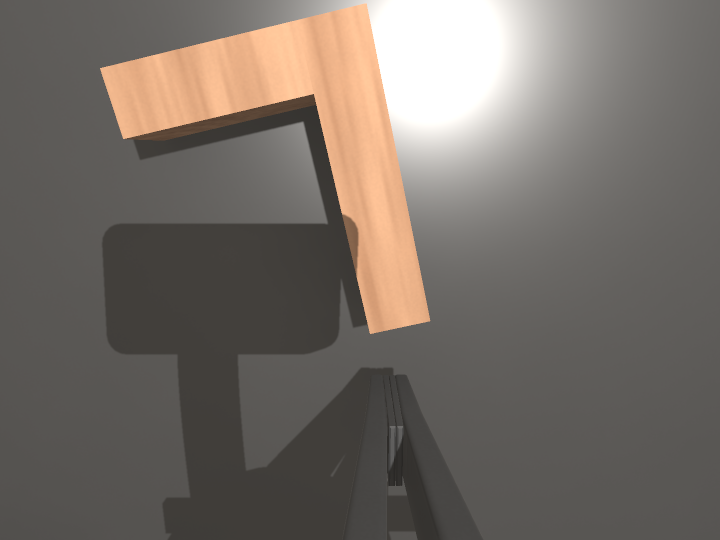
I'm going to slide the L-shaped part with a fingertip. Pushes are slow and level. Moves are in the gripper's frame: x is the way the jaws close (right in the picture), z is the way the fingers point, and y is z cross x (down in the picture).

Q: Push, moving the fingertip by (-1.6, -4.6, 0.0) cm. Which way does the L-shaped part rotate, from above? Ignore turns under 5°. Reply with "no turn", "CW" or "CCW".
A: no turn

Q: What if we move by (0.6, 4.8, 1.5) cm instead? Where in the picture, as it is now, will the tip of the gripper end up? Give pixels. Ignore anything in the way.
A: (402, 495)
